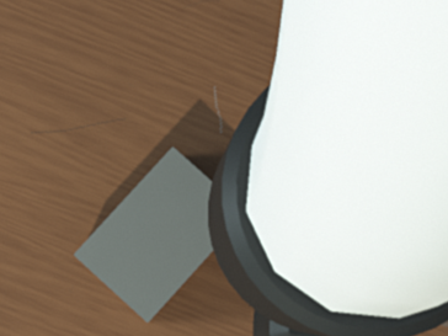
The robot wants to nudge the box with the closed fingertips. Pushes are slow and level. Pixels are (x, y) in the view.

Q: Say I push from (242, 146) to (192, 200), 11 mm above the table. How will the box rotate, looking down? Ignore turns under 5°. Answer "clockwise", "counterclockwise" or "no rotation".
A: no rotation
